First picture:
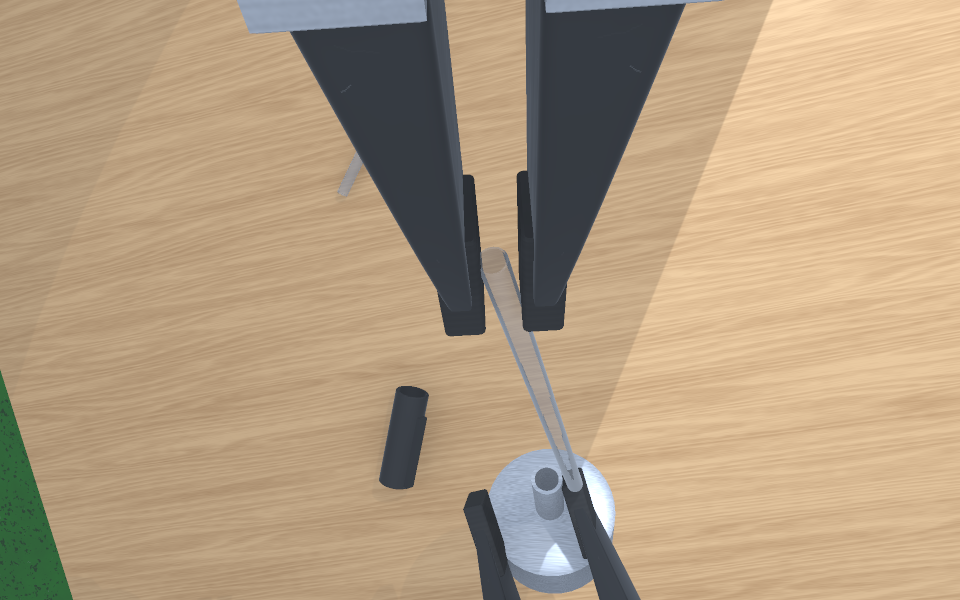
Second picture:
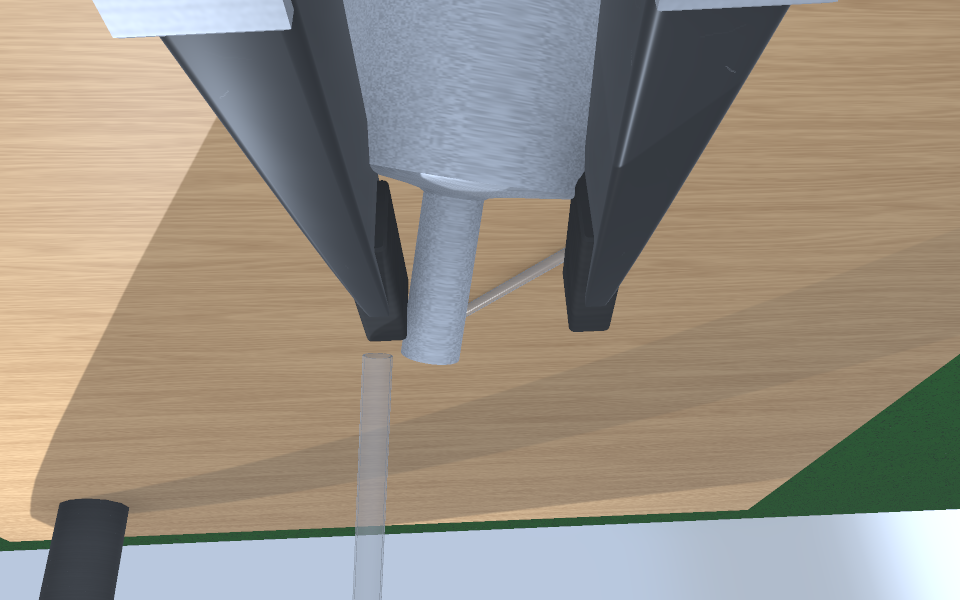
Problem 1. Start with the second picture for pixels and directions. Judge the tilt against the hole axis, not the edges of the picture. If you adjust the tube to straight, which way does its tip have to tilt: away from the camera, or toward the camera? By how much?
Toward the camera, 5 degrees

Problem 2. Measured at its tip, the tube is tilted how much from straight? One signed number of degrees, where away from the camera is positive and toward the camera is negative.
+5°

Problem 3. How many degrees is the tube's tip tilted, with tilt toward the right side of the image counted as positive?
-5°

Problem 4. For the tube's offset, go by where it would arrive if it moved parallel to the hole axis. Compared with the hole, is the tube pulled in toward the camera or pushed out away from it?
Pulled in

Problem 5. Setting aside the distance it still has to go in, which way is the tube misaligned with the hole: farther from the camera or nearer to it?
Nearer

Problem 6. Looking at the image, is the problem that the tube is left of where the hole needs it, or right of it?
It's left of it.

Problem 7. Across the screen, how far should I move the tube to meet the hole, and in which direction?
10 mm to the right
